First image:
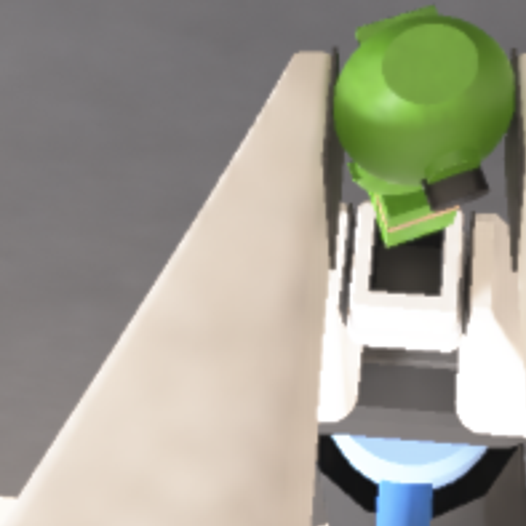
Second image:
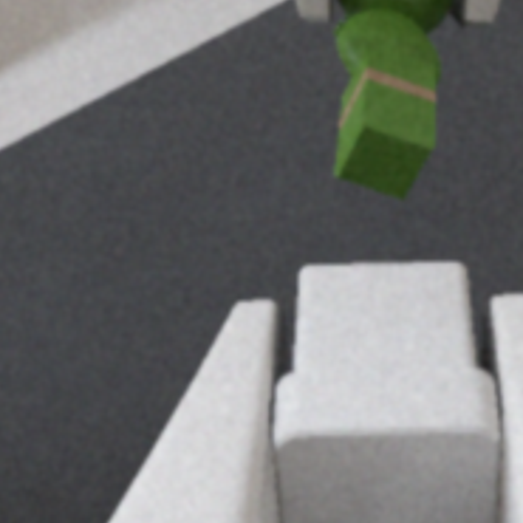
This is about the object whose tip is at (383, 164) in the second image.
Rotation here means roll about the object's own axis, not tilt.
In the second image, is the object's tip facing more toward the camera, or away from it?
Toward
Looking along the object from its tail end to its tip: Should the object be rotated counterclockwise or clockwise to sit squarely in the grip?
Clockwise
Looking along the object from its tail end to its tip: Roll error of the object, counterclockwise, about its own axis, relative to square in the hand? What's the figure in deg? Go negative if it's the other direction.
20
